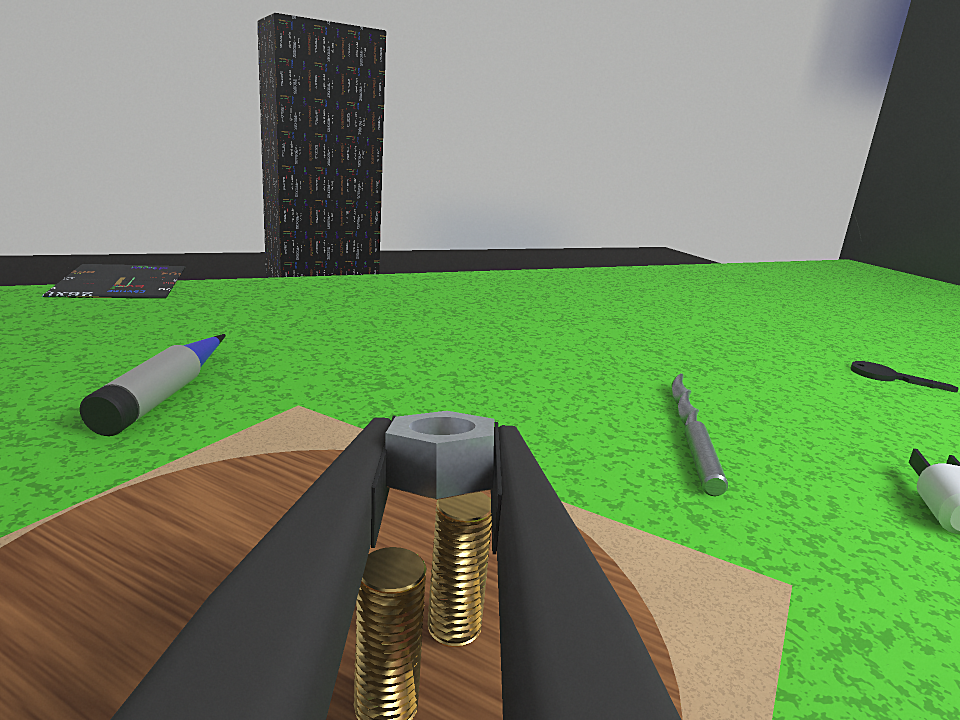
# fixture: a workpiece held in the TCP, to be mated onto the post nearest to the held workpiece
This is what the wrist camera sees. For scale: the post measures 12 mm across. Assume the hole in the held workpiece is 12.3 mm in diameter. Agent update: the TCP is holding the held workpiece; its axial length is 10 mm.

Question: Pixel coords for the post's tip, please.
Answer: (465, 502)

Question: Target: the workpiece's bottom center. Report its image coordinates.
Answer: (442, 477)

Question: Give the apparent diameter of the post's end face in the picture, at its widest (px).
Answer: 57 px

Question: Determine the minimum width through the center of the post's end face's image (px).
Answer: 32 px

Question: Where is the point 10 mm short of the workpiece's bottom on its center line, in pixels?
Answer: (442, 426)

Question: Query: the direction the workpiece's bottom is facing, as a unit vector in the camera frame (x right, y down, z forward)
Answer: [-0.02, 0.99, 0.17]

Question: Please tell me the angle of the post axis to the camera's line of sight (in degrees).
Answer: 56.9 deg

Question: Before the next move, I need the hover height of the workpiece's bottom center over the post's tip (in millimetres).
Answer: 8.8 mm

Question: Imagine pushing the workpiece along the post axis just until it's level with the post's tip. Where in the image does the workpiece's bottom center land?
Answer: (439, 517)

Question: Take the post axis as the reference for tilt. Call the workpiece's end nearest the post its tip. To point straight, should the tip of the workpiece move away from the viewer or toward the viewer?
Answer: away

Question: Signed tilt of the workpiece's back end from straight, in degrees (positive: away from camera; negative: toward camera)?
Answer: +10.7°

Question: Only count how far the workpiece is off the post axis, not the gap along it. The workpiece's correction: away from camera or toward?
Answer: Away from the camera.

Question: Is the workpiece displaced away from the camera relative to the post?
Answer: No

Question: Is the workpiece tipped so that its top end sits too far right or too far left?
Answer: left

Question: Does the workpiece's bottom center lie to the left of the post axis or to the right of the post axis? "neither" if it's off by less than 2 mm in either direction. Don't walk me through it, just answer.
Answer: left

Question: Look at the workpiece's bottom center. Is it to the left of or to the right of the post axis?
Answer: left
